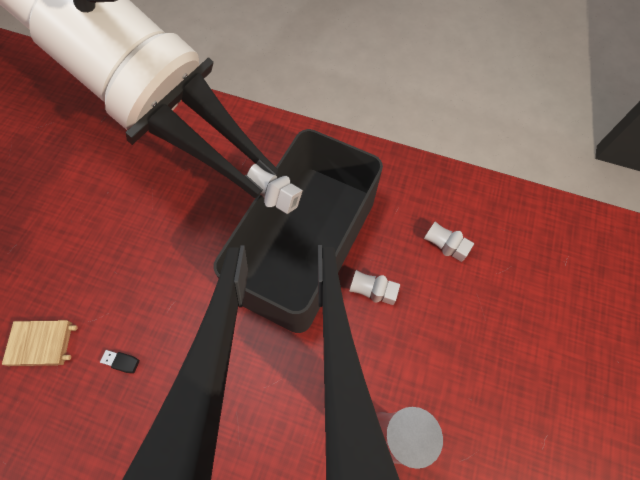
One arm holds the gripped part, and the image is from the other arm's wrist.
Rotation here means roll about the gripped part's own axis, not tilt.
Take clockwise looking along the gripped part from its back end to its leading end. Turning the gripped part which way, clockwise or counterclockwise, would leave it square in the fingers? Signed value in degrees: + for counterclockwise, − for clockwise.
-31
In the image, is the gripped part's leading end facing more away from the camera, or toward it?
Toward
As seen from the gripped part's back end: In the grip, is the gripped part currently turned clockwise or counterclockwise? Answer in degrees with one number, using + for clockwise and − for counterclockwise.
-31
